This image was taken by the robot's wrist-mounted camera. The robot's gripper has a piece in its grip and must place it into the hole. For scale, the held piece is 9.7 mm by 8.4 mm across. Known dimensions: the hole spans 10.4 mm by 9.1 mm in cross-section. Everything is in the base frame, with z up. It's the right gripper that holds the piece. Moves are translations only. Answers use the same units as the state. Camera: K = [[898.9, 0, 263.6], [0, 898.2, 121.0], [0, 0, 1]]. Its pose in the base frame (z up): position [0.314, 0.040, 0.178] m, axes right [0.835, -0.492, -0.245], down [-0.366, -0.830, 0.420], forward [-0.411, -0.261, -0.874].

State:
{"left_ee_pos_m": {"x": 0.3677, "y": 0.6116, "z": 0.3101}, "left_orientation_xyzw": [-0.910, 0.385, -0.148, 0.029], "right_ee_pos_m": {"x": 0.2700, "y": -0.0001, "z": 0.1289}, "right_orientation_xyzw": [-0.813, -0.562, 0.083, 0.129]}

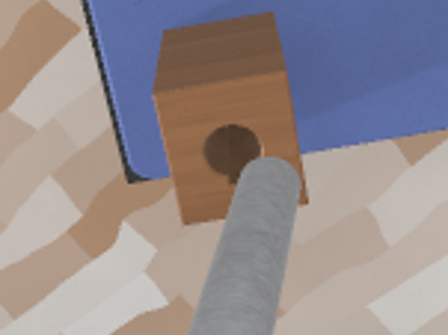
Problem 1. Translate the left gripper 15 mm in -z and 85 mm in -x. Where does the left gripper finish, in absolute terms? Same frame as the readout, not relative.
{"x": 0.2827, "y": 0.6116, "z": 0.2951}

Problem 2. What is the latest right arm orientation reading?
[-0.813, -0.562, 0.083, 0.129]
